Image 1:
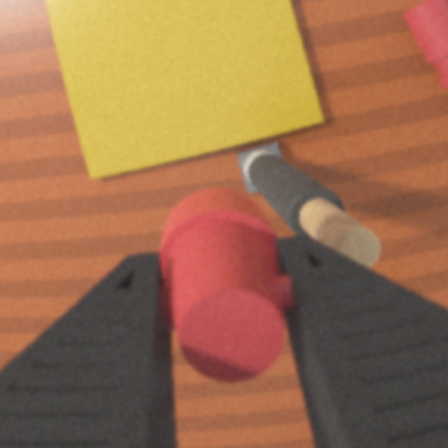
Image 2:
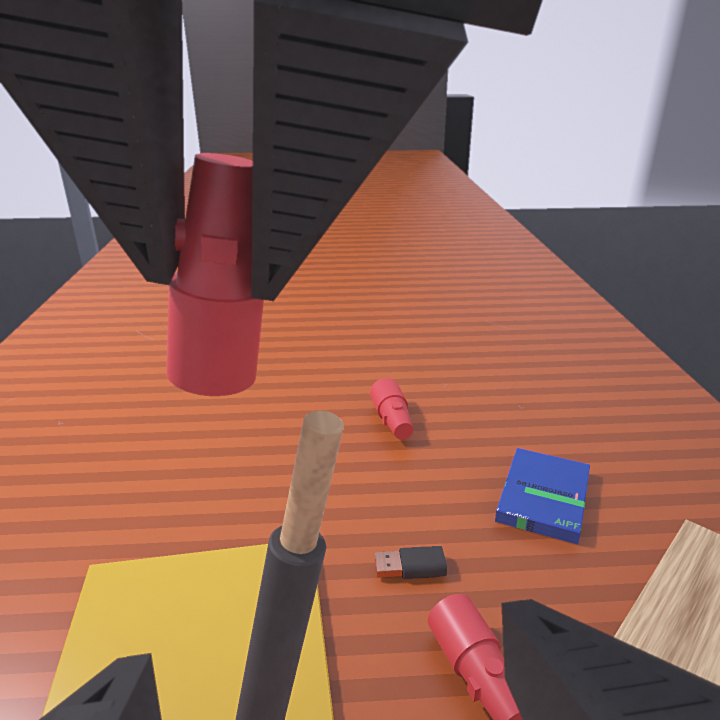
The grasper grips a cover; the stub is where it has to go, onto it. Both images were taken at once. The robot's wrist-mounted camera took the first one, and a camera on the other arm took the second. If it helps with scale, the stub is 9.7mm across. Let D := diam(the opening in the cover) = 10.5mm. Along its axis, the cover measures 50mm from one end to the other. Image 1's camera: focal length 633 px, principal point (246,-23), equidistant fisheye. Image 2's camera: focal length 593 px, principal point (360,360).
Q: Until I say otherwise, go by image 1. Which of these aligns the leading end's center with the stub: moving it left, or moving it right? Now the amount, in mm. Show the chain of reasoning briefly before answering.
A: Leading end at (217,239), stub at (359,251)
Gap along the axis ≈ 2.3 mm
Pushed straight on, it lands at (217,236)
Its miss has a component of 142.9 px left
Scale that way ≈ 4.93 px/mm
Offset = 142.9 / 4.93 = 29.0 mm
=> 29.0 mm right

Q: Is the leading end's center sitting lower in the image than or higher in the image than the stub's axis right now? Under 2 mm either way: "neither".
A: higher

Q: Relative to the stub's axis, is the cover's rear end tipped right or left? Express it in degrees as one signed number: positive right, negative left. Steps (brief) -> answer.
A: Leading end at (217,239)
50 mm back along its center line: (231,337)
If it were straight, that would be at (248,335)
The difference has a component of 17.1 px left
At about 8.49 px/mm, that's 17.1 / 8.49 = 2.0 mm
Its rear end leans asin(2.0 / 50) = 2° that way, so its leading end points right
=> -2

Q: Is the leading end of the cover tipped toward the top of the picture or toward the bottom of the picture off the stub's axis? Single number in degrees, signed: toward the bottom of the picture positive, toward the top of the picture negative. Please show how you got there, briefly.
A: Leading end at (217,239)
50 mm back along its center line: (231,337)
If it were straight, that would be at (248,335)
The difference has a component of 1.1 px toward the bottom of the picture
At about 7.47 px/mm, that's 1.1 / 7.47 = 0.1 mm
Its rear end leans asin(0.1 / 50) = 0° that way
=> 0
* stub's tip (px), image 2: (324,420)
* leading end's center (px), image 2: (212,374)
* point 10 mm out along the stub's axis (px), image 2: (332,383)
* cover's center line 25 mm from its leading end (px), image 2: (218,276)
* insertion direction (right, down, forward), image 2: [-0.21, 0.88, 0.43]
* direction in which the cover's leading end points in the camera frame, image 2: [-0.17, 0.89, 0.43]
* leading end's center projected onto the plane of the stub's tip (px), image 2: (211,382)
